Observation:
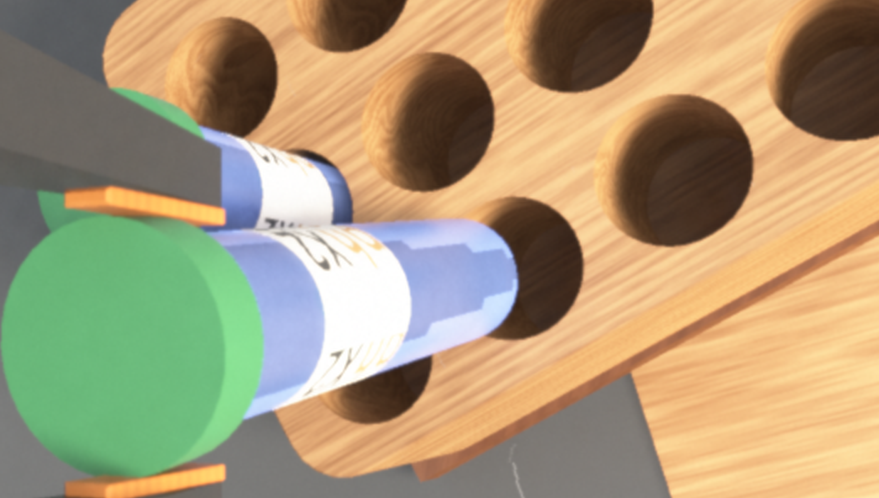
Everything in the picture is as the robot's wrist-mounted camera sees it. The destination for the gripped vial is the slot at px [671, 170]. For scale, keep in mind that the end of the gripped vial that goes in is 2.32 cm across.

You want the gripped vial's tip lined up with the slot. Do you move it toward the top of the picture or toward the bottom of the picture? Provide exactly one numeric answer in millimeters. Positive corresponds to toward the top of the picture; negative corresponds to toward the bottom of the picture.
18.5
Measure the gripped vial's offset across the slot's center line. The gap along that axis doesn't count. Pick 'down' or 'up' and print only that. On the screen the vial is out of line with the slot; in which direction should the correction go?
up
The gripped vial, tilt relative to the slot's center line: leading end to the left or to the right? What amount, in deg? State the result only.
0 deg
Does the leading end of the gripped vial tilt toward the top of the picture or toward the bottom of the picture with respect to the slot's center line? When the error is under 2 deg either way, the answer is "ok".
Up
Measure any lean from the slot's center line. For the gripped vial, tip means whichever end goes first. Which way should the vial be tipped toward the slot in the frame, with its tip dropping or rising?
dropping
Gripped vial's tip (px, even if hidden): (457, 279)
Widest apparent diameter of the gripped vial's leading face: 110 px
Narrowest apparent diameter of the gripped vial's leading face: 106 px
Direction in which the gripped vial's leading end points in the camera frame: [0.46, -0.10, 0.88]
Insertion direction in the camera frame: [0.47, 0.00, 0.88]
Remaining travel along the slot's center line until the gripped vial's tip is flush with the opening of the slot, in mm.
Unclear from nearly end-on: about 0 to 6 mm. A look from the side would settle it.
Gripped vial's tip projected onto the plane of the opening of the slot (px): (461, 280)
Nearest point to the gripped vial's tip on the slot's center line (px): (669, 168)
